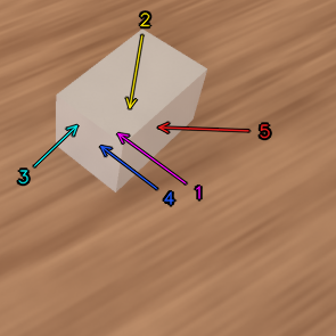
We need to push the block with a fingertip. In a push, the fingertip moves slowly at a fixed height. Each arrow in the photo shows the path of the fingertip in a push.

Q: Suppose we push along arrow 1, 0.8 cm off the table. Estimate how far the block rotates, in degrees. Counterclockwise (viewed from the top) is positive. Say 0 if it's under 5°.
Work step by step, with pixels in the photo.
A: The push goes from (185, 183) to (118, 133).
In the photo, it goes mostly left.
The center of mass is at (129, 108). Projected to the push's height, it's at (127, 120).
The push's line passes below the center of mass.
Pushing left, below the center of mass, turns it clockwise.
Answer: -18
